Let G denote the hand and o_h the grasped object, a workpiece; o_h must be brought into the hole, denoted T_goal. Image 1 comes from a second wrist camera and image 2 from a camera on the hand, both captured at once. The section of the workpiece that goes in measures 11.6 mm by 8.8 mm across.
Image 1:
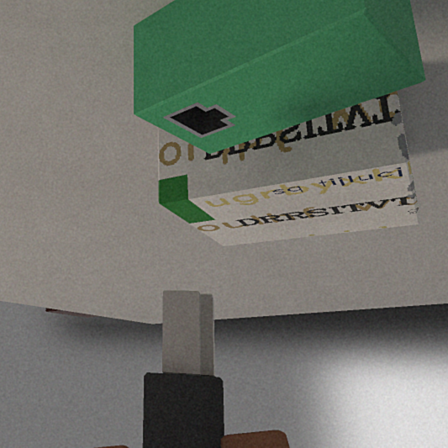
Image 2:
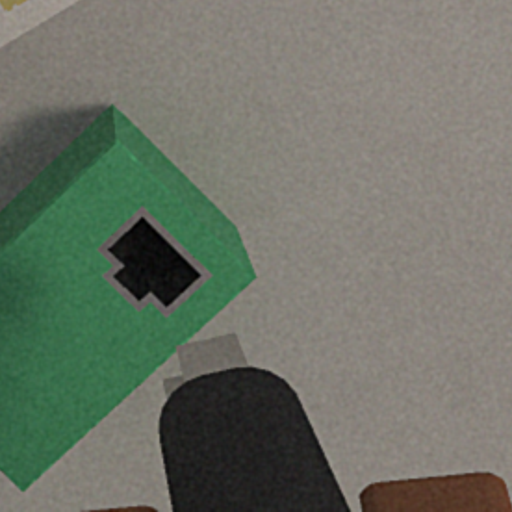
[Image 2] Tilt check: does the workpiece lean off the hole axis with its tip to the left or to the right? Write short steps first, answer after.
Tip at (217, 388)
20 mm back along its center line: (247, 486)
If it were straight, that would be at (242, 489)
The difference has a component of 6.1 px to the right
At about 11.1 px/mm, that's 6.1 / 11.1 = 0.5 mm
Its rear end leans asin(0.5 / 20) = 1° that way, so its tip points to the left
Final answer: left
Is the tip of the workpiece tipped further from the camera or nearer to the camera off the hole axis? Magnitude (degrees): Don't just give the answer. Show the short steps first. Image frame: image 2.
If it were straight, the workpiece would be seen about 26° from end-on
It's seen about 26° from end-on
Its rear end leans 26 - 26 = 0°
Final answer: 0°
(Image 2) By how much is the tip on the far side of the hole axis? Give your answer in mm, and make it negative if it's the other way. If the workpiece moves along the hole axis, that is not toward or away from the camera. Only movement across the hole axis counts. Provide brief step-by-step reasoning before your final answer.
Image 2: tip at (217, 388), hole at (154, 262)
Image 1: tip at (183, 295), hole at (199, 121)
Let g be the gap along the axis, d the offset away from image 2's camera, and s the offset to the right in image 2
s ≈ 4.4 mm
In image 2 it looks 14.1 mm out along the axis: 0.34 g + 0.94 d - 0.04 s = 14.1
In image 1 it looks 33.3 mm out along the axis: 0.89 g - 0.46 d + 0.01 s = 33.3
Solving: g = 38.1 mm, d = 1.4 mm
Final answer: 1.4
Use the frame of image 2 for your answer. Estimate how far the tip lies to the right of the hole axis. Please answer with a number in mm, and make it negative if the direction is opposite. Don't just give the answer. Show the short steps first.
Tip at (217, 388), hole at (154, 262)
Gap along the axis ≈ 38.2 mm
Pushed straight in, it lands at (186, 264)
Its miss has a component of 31.2 px to the right
Scale that way ≈ 7.13 px/mm
Offset = 31.2 / 7.13 = 4.4 mm
Final answer: 4.4
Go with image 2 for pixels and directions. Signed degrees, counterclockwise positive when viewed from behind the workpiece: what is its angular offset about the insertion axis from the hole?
-31
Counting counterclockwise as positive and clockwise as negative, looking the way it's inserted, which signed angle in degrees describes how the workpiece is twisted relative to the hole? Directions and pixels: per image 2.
-31°
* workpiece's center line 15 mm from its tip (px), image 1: (184, 375)
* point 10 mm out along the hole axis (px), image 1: (201, 163)
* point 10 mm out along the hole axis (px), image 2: (158, 288)
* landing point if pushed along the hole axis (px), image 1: (178, 120)
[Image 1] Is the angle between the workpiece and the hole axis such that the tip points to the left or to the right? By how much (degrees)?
2° right
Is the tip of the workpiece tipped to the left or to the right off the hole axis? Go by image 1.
right
